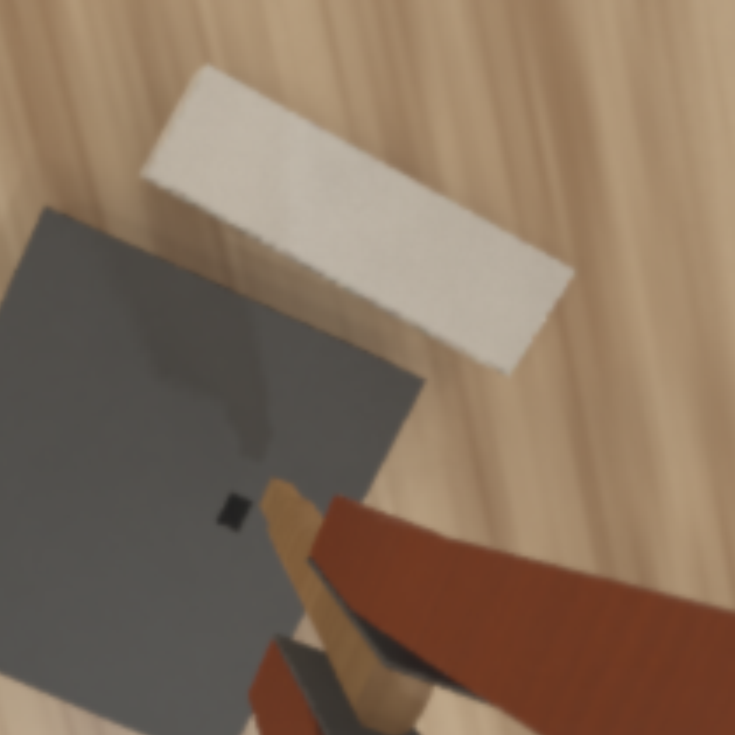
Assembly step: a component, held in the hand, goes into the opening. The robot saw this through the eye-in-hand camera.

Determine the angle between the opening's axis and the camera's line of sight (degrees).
20°
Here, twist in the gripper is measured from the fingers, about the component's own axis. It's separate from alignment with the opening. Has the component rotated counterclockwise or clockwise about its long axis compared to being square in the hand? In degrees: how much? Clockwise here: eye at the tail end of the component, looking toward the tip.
Hard to tell from this view: probably between 4° clockwise and 24° counterclockwise. A closer look or another angle would help.
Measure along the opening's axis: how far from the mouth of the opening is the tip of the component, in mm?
10.2 mm
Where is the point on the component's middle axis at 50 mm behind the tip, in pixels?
[356, 630]
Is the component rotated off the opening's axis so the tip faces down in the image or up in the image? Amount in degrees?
Up, 2°
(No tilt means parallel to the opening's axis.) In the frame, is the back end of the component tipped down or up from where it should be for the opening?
down
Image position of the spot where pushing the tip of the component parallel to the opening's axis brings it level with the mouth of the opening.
[263, 477]
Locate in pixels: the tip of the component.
[275, 494]
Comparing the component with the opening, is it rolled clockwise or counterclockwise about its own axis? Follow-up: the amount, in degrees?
Hard to tell from this view: somewhere between 13° clockwise and 16° counterclockwise. A closer look or another angle would help.
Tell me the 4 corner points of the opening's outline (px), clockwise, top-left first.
[230, 492], [253, 502], [238, 532], [216, 522]
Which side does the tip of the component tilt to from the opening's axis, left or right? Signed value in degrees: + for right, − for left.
1
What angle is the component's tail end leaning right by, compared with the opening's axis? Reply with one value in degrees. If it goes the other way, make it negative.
-1
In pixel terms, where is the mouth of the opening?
[234, 512]
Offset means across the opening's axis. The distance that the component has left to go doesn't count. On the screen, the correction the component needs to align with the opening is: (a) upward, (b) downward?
(b) downward
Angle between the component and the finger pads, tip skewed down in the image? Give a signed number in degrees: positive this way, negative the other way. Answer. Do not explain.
-3
